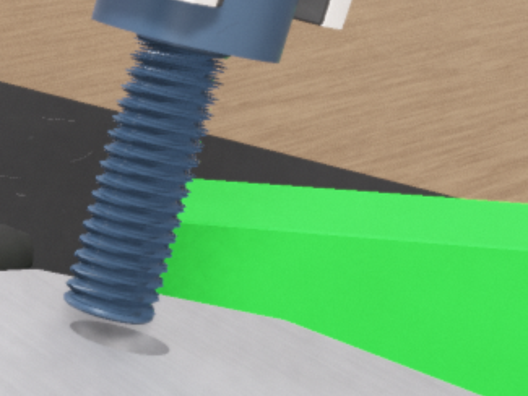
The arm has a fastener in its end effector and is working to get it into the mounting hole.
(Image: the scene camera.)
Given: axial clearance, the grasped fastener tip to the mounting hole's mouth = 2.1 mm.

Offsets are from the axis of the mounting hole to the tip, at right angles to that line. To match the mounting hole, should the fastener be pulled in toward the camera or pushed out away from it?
Pulled in
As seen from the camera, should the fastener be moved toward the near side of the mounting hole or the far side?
near
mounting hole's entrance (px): x=119, y=337
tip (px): x=106, y=310
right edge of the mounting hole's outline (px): x=169, y=350
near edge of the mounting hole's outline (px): x=116, y=349
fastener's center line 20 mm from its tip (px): x=151, y=155
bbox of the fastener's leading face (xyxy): [62, 295, 151, 325]
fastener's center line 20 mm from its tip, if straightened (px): x=150, y=155
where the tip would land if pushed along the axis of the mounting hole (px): x=102, y=326
